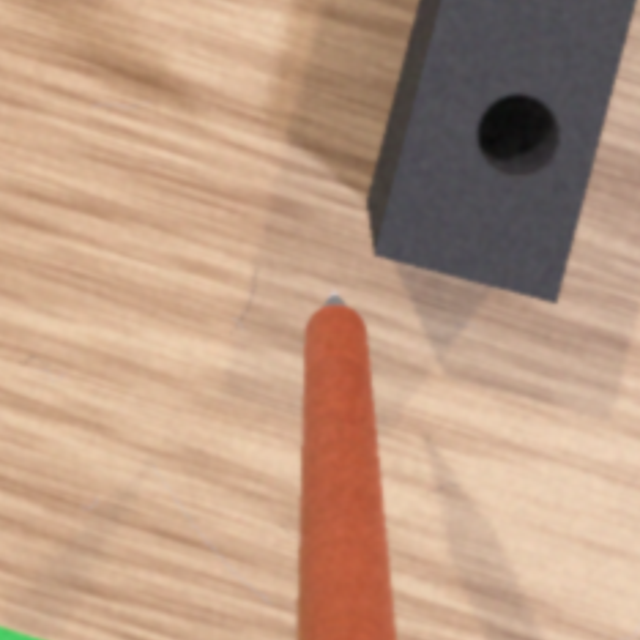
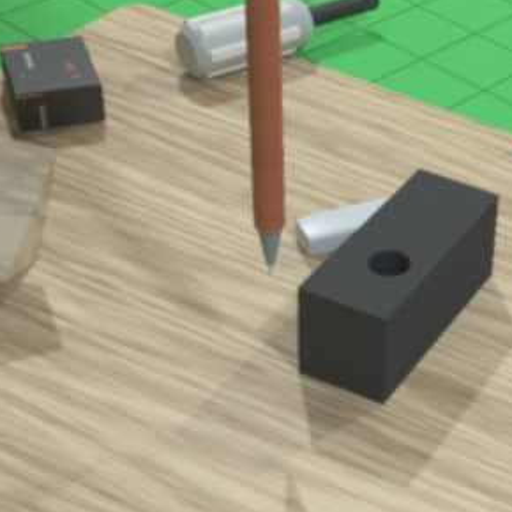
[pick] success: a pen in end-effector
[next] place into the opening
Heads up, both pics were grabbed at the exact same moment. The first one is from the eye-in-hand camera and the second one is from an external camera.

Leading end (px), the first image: [334, 294]
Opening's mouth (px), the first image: [518, 135]
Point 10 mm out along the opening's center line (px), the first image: [526, 148]
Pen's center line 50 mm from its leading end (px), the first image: [338, 412]
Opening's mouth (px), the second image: [389, 262]
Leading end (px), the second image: [271, 275]
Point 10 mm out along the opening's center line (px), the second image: [389, 238]
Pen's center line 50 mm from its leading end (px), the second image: [266, 142]
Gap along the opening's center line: 6.7 mm
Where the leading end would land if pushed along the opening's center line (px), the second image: [271, 291]
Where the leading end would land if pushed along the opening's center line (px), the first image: [333, 281]
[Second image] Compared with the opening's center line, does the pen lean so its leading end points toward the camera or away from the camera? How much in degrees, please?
0°
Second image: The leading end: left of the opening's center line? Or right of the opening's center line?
Left
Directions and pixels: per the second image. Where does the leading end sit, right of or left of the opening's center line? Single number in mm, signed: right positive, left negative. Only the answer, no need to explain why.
-37.7
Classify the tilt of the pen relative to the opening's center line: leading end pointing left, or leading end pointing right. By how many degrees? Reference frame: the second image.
0°
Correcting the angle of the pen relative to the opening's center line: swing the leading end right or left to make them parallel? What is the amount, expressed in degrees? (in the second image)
0°
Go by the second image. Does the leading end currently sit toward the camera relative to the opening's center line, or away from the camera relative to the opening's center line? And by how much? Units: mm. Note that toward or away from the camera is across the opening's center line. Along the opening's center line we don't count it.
Toward, 15.4 mm
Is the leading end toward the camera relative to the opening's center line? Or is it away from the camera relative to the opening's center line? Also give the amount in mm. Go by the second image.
Toward, 15.4 mm
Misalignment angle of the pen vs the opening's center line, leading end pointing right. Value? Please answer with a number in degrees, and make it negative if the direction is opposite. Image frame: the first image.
0
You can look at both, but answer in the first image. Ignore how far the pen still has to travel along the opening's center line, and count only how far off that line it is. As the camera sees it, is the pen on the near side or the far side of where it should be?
the far side
